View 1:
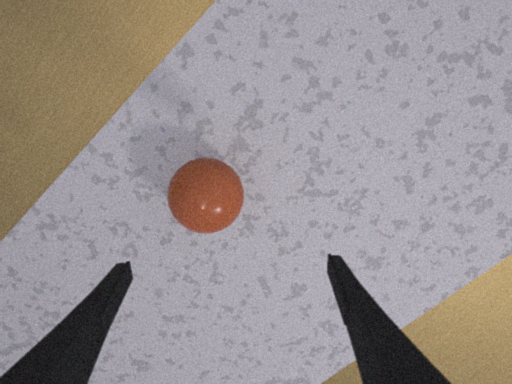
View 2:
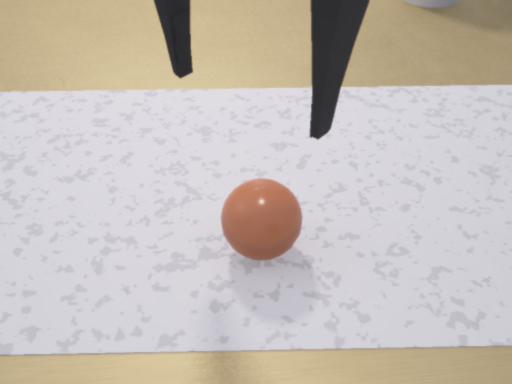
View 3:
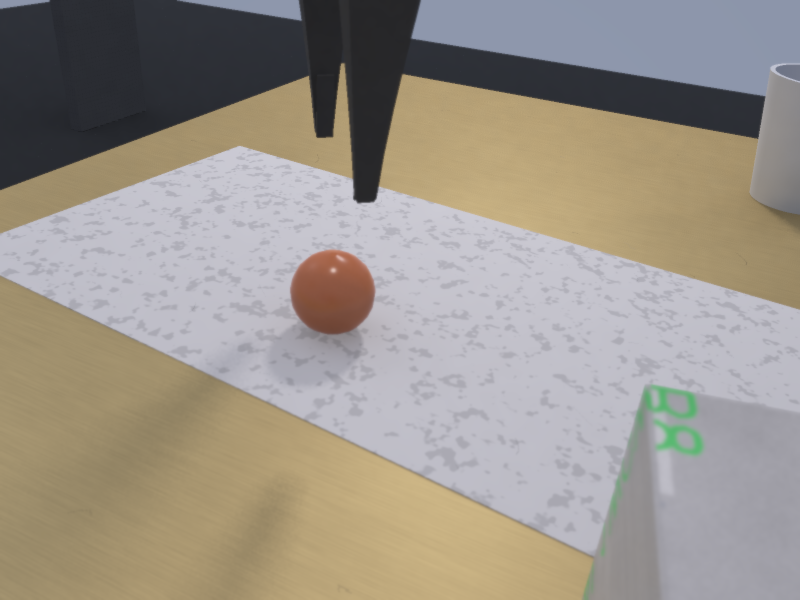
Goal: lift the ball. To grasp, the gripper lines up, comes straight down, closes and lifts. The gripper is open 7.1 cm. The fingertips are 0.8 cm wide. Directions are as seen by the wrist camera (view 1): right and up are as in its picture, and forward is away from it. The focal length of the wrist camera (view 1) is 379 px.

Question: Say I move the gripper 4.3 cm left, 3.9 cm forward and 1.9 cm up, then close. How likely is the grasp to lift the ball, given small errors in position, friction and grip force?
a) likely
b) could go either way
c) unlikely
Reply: c
